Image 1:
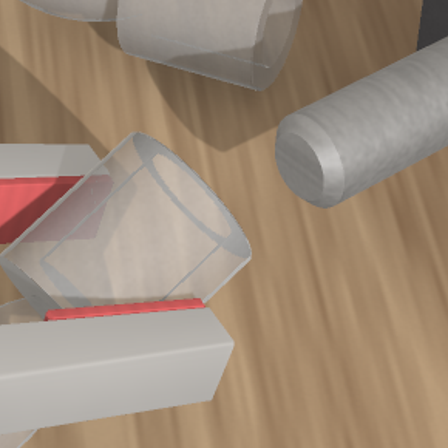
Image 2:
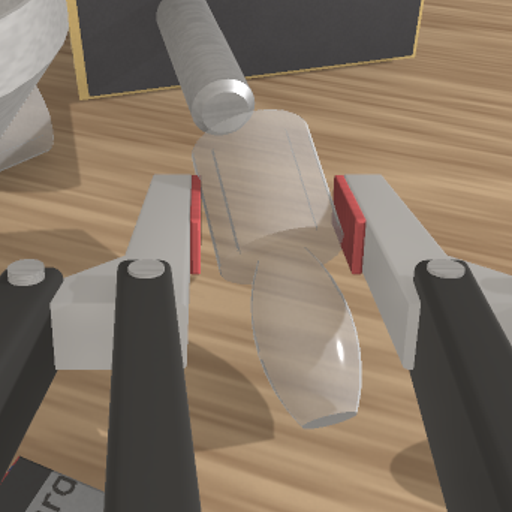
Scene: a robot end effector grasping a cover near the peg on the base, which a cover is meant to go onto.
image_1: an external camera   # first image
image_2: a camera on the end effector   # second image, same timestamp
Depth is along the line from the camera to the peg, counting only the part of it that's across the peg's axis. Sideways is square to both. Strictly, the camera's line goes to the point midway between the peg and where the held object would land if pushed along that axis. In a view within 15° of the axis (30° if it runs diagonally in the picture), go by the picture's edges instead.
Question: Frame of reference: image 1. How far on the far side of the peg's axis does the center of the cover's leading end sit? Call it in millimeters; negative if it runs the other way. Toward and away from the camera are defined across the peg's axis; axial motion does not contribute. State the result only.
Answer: -3.7
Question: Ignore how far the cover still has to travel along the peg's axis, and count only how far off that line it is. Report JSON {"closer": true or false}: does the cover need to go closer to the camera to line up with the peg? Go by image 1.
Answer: {"closer": false}
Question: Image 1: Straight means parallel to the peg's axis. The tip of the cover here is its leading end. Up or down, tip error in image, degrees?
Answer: Up 16°
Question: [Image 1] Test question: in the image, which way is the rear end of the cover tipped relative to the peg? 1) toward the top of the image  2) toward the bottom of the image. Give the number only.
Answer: 2
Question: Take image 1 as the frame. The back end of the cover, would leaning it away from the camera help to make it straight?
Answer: No
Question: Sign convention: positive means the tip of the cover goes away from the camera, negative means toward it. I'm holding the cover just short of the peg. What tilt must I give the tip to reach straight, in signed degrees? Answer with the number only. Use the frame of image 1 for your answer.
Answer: 17
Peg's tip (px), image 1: [299, 166]
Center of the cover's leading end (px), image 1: [191, 195]
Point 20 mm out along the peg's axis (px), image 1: [182, 226]
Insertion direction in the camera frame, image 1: [0.79, -0.43, 0.45]
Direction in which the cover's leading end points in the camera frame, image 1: [0.72, -0.68, 0.14]
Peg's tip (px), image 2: [225, 112]
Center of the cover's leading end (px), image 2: [249, 144]
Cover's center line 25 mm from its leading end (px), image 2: [285, 266]
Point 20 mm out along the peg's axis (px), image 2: [249, 168]
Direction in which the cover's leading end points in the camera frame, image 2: [-0.21, -0.86, 0.46]
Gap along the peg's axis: 18.9 mm
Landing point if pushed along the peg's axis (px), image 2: [226, 92]
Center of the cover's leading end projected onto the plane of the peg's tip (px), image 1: [302, 139]
